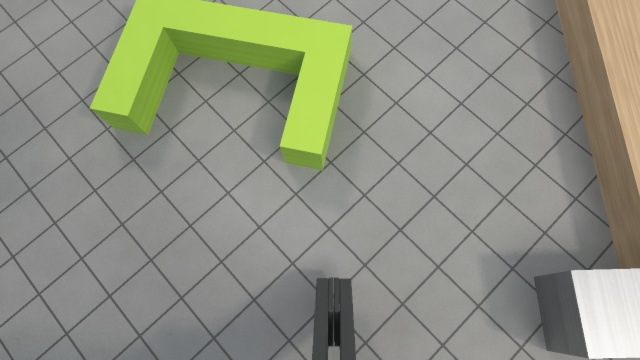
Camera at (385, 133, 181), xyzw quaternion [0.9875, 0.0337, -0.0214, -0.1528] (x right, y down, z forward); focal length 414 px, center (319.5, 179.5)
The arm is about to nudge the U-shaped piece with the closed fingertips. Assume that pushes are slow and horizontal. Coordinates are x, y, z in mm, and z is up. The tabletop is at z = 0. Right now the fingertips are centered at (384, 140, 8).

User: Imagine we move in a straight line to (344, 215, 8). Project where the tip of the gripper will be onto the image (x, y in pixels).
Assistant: (258, 120)

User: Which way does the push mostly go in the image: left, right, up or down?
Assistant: up

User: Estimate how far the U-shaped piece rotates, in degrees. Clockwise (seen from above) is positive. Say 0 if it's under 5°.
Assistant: 0

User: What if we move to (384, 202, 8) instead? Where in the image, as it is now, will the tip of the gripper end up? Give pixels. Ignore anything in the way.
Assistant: (342, 151)

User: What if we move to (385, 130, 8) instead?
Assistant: (332, 321)
